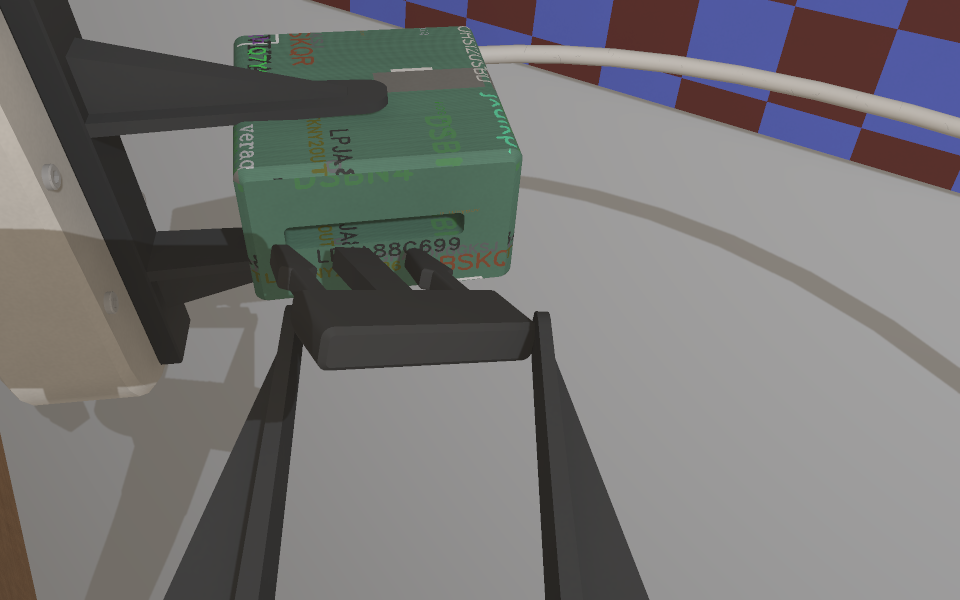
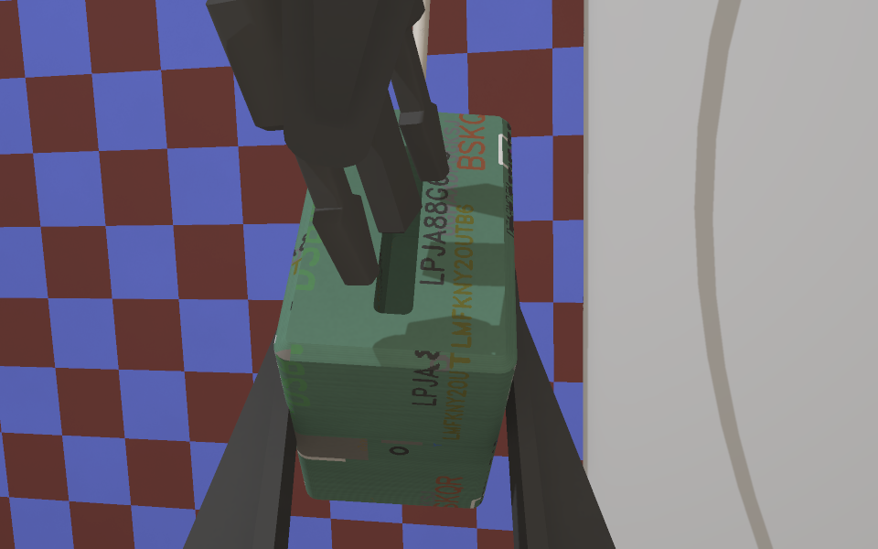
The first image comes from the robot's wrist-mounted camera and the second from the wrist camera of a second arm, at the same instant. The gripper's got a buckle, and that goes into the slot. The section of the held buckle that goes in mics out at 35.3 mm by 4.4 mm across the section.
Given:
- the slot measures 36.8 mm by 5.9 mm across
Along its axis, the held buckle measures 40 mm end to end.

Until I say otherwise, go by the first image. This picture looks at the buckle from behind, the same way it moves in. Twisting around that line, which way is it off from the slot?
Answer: Clockwise.
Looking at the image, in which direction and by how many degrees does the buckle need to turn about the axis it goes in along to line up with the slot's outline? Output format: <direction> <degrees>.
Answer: counterclockwise 17
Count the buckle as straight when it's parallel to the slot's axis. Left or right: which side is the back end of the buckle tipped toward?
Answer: Right
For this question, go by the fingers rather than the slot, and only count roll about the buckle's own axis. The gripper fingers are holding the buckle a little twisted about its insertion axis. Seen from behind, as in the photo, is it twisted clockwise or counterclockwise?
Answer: Clockwise
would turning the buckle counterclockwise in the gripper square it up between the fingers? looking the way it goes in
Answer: yes
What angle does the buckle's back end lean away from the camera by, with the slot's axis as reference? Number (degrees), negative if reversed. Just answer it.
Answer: -17
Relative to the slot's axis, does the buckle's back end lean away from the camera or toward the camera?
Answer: Toward
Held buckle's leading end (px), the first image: x=349, y=256
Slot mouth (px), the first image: x=376, y=231
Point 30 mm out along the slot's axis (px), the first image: x=395, y=338
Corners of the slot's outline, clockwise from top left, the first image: x=283, y=228, x=464, y=212, x=463, y=233, x=286, y=250
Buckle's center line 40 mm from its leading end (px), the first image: x=437, y=346
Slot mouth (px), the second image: x=401, y=222
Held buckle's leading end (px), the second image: x=401, y=222
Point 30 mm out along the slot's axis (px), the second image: x=403, y=67
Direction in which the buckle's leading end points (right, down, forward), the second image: [0.24, 0.81, 0.54]
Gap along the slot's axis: 6.6 mm
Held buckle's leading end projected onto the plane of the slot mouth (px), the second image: x=401, y=250
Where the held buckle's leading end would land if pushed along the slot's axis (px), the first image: x=346, y=235
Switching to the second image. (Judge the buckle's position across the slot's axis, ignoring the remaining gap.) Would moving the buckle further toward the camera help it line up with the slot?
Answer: No
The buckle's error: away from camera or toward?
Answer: Toward the camera.
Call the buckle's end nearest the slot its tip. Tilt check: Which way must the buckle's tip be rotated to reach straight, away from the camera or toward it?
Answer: The tip must be rotated 18° away from the camera.
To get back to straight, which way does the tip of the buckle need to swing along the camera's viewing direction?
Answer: Away from the camera
